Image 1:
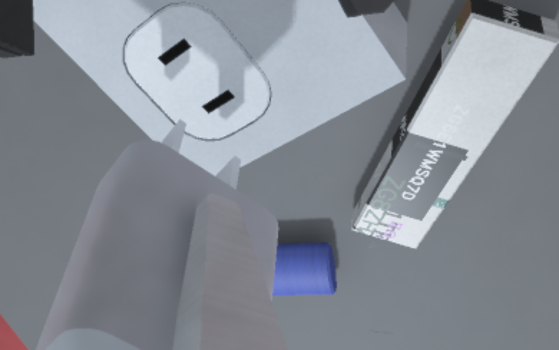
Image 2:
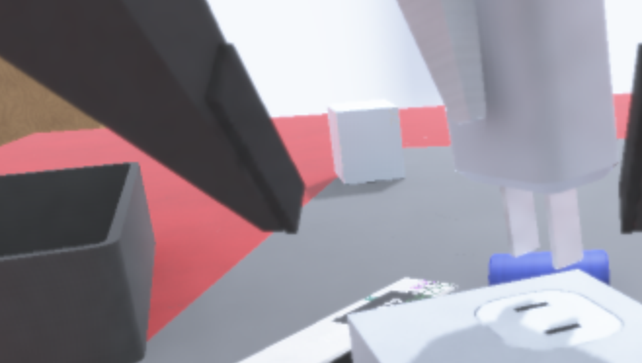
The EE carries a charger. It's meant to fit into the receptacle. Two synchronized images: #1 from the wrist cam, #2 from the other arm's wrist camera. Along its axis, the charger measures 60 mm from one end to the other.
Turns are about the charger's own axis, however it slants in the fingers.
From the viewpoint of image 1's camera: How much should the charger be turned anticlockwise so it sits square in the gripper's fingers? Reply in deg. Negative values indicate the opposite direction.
2
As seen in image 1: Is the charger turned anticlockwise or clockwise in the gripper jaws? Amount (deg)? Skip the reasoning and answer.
Clockwise, 2°
